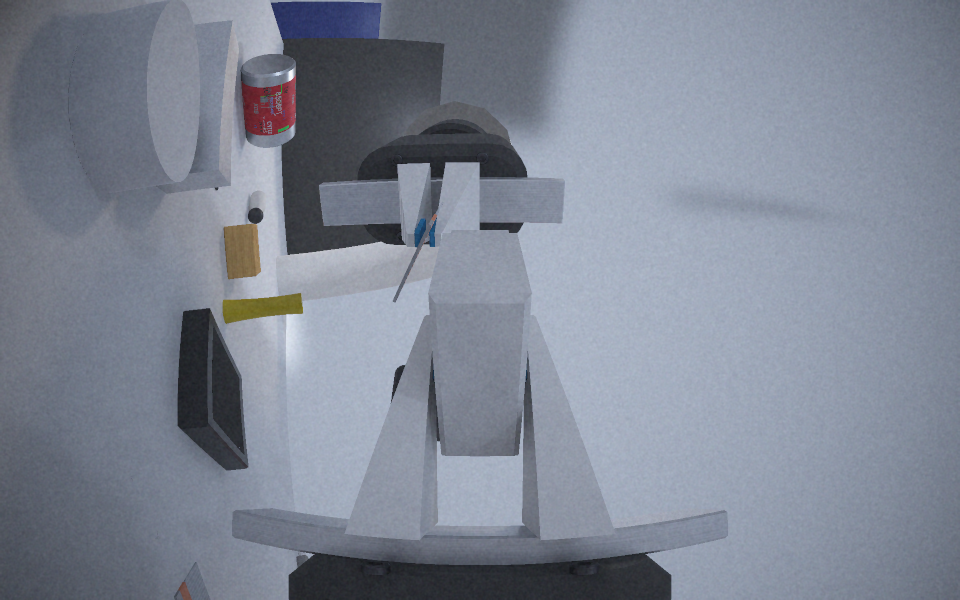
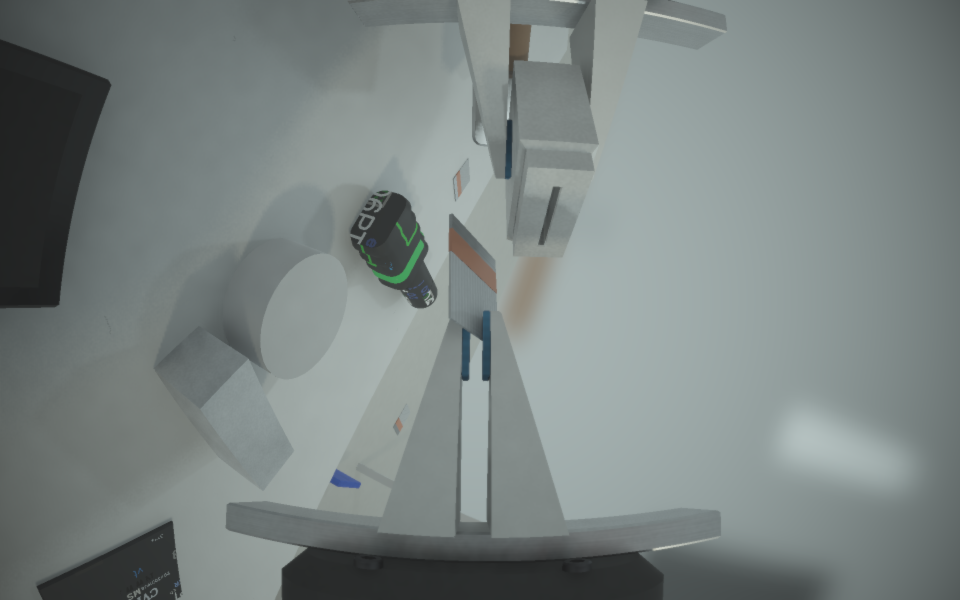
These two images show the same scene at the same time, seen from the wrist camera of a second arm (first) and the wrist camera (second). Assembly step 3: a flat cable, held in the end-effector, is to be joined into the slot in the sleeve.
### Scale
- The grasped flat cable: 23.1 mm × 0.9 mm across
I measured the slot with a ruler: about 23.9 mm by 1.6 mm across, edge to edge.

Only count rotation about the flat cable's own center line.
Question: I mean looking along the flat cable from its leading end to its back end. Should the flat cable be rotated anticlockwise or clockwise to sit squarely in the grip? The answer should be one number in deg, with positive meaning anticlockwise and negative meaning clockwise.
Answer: 27
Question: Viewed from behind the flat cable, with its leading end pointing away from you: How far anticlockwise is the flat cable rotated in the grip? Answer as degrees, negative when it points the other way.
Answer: 27
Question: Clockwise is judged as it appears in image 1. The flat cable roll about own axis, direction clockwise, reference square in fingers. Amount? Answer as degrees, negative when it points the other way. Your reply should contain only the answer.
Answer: 27
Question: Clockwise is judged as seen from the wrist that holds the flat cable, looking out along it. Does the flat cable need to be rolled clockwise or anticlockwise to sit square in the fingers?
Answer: Clockwise
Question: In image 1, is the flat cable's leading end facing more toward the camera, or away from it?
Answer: Toward
